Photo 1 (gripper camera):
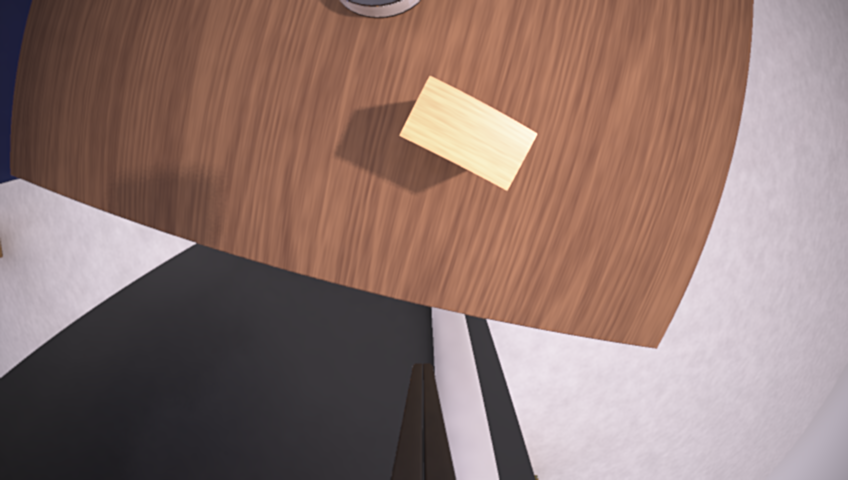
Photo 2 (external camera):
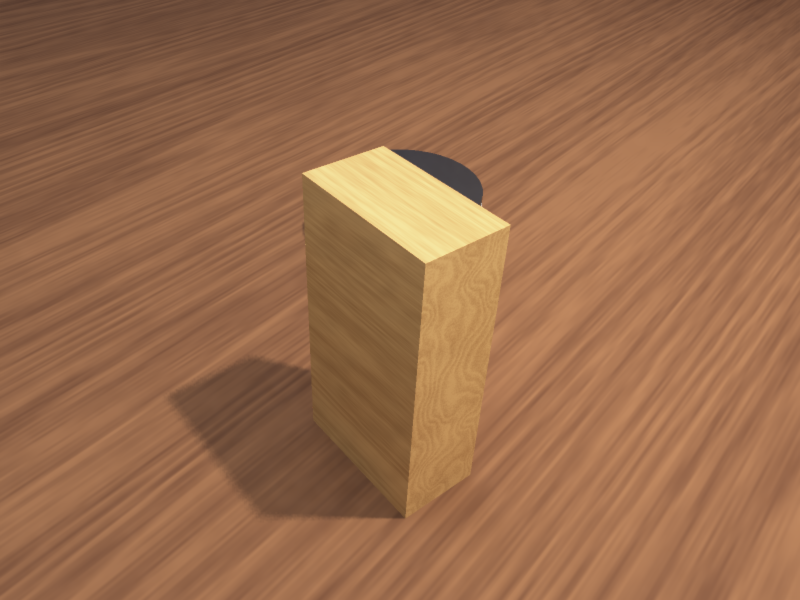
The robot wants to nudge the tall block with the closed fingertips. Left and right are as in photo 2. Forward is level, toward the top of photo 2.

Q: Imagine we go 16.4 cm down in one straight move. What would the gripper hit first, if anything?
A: Nothing
